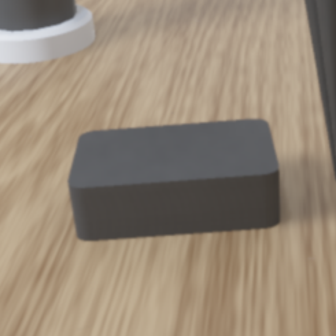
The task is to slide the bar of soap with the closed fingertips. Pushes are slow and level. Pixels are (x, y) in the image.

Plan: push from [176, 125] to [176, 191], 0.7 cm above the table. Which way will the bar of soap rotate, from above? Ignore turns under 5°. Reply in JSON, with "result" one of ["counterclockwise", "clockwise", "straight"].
{"result": "straight"}
